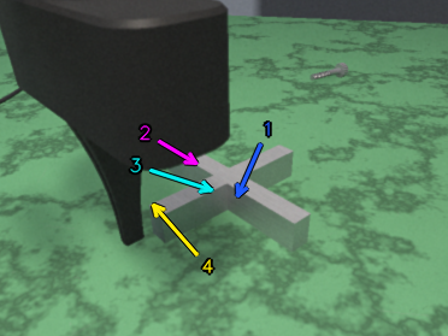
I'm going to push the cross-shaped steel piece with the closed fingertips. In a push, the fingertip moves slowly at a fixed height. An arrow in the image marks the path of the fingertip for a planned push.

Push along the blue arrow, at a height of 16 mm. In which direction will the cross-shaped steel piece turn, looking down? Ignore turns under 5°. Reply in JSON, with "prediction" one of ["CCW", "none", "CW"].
{"prediction": "CW"}
